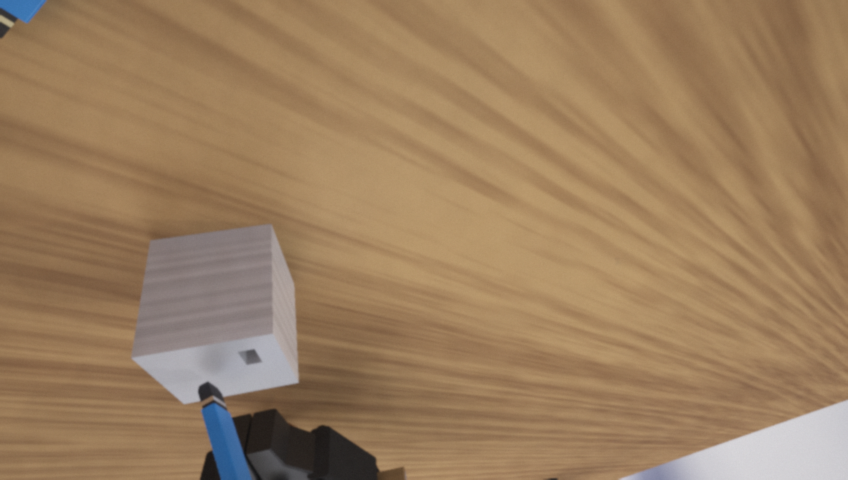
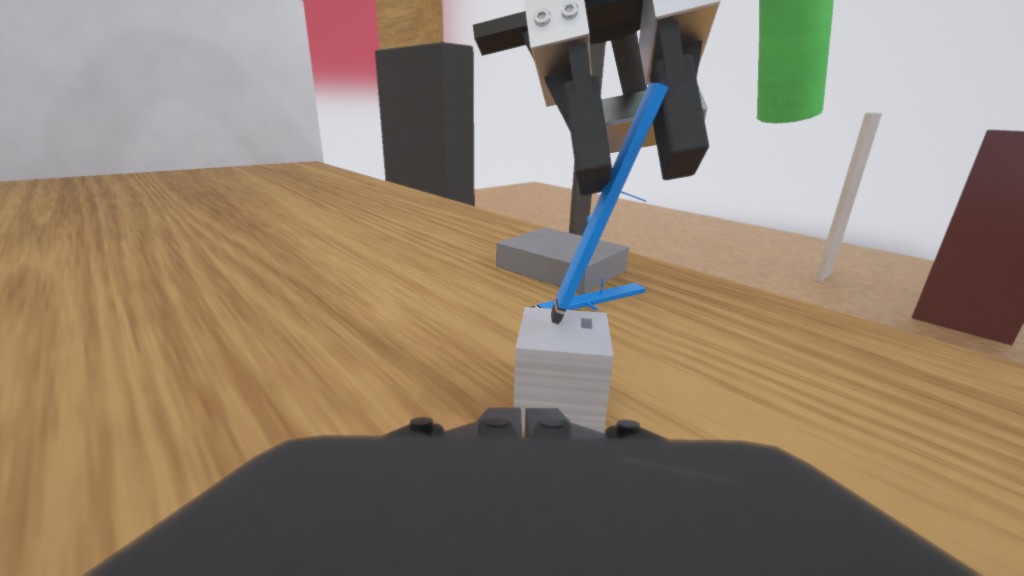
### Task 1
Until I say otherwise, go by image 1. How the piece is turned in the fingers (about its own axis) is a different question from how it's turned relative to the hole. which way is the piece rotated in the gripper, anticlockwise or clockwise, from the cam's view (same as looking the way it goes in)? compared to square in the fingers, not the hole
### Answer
anticlockwise

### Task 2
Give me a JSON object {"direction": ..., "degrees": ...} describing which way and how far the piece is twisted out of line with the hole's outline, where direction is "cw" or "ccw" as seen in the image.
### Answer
{"direction": "ccw", "degrees": 6}

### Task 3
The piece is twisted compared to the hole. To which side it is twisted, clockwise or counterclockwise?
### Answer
Counterclockwise

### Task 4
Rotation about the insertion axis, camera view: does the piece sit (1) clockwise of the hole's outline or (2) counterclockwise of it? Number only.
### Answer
2

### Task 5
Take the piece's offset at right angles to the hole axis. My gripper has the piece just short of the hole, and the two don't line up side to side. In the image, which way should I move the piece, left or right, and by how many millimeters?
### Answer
Right, 9.7 mm

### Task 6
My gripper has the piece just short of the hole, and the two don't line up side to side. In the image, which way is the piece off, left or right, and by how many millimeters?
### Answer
Left, 9.7 mm

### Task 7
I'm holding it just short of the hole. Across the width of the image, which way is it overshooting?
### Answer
To the left.

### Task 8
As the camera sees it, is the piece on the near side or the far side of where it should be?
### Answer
the far side

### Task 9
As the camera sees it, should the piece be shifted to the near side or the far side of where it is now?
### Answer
the near side

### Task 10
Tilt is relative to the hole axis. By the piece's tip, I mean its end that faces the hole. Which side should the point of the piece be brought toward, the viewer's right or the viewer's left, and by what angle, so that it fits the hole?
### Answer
The viewer's right, 17°
